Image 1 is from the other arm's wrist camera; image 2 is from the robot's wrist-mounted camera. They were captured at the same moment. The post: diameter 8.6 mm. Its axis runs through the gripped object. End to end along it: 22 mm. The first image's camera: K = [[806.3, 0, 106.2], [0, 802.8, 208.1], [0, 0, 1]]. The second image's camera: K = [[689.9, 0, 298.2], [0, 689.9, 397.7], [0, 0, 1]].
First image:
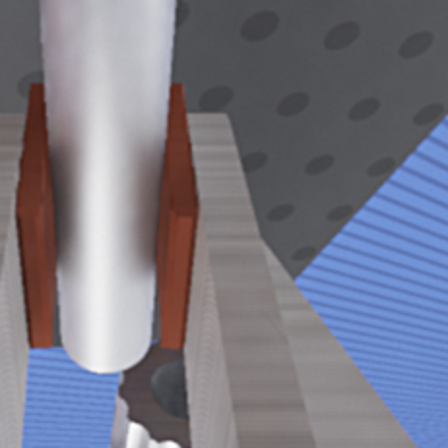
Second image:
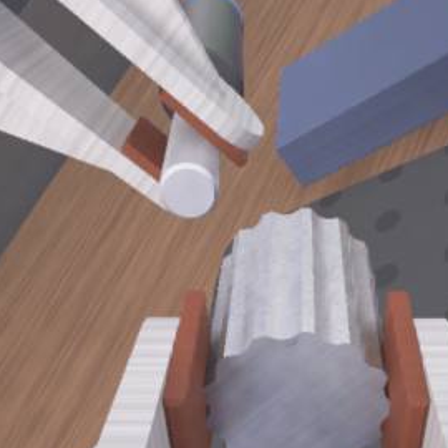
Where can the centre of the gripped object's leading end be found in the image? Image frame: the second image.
(297, 278)
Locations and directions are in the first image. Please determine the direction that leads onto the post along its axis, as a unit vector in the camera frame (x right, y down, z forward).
[0.00, -0.69, -0.73]
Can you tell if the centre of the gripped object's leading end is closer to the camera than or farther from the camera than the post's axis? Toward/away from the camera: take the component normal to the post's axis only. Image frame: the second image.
Closer
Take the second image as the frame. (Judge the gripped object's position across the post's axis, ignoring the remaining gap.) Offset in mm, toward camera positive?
1.8 mm
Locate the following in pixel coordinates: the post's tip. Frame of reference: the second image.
(188, 193)
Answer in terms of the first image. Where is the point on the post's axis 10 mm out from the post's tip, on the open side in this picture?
(105, 390)
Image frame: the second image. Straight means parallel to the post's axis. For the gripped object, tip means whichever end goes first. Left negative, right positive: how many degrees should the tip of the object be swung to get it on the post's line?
-4°
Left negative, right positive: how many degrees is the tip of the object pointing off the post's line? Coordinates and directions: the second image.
4°
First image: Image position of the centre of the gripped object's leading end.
(185, 389)
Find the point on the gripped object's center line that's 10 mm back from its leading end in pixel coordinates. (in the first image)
(176, 429)
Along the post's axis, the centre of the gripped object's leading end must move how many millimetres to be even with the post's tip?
26.0 mm
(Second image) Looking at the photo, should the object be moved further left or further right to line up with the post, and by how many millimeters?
Further left, 14.1 mm
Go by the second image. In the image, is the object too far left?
No
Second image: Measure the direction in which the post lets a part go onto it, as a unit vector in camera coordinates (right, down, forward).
[-0.07, -0.65, 0.76]
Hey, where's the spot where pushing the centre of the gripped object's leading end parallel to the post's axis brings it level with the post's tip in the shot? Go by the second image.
(286, 184)
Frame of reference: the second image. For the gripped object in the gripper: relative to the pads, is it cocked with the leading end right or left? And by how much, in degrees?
0°
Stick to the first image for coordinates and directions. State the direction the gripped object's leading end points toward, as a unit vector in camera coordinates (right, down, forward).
[0.06, -0.71, -0.70]
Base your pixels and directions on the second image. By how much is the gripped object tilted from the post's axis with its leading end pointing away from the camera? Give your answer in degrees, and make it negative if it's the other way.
-1
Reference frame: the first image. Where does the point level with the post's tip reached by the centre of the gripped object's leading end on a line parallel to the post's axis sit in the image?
(203, 259)
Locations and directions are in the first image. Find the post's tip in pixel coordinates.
(106, 337)
